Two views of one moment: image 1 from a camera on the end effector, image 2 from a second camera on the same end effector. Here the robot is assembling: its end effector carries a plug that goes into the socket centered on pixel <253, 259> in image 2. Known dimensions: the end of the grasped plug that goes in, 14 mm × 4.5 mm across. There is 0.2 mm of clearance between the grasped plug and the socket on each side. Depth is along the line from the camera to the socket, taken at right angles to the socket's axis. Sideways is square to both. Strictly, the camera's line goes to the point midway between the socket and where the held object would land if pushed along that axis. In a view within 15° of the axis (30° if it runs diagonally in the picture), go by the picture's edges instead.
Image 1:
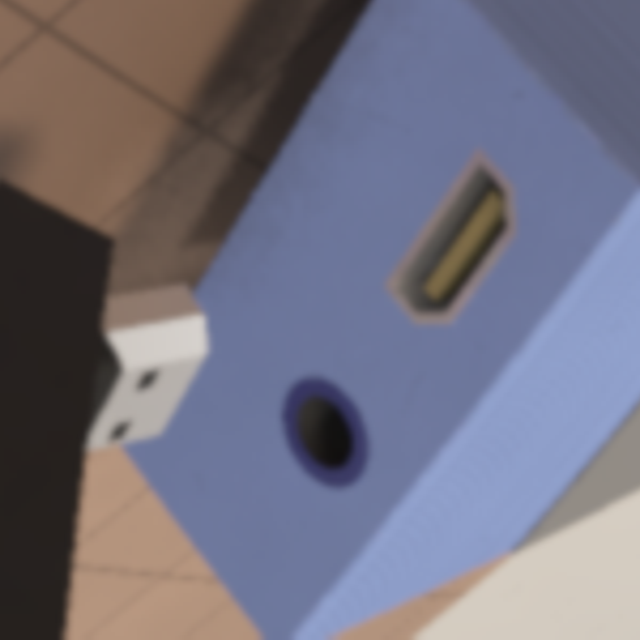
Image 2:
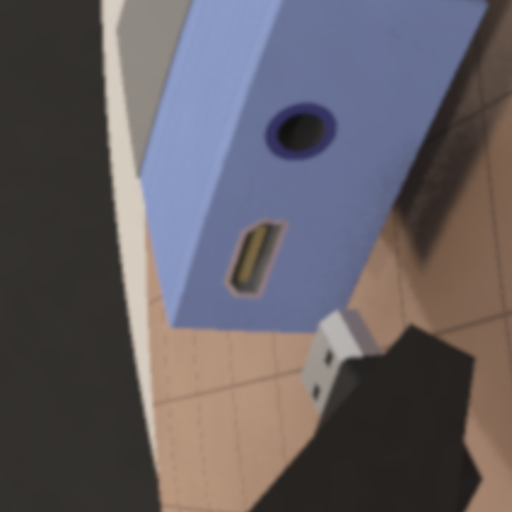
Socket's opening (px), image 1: [456, 249]
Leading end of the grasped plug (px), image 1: [169, 369]
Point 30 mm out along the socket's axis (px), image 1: [147, 335]
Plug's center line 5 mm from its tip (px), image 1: [108, 382]
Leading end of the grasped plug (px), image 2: [325, 348]
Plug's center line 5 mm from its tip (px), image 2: [341, 378]
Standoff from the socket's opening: 22.9 mm
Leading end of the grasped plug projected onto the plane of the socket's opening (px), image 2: [279, 218]
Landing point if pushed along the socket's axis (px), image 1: [394, 303]

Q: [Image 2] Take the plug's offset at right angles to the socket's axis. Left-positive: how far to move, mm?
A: 5.3 mm

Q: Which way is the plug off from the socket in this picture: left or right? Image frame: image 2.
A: right

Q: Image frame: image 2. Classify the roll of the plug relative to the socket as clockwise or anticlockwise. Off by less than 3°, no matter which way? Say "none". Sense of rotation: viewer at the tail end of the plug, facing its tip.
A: none

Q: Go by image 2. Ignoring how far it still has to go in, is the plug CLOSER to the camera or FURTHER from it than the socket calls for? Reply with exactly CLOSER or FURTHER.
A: CLOSER

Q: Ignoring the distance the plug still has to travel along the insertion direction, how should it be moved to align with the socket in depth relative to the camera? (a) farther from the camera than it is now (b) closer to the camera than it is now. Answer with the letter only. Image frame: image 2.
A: a

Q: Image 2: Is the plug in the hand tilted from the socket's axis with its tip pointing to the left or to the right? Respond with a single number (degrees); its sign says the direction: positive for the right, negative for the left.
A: -7

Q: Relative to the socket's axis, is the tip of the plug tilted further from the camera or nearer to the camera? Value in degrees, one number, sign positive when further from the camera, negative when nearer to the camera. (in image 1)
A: -6
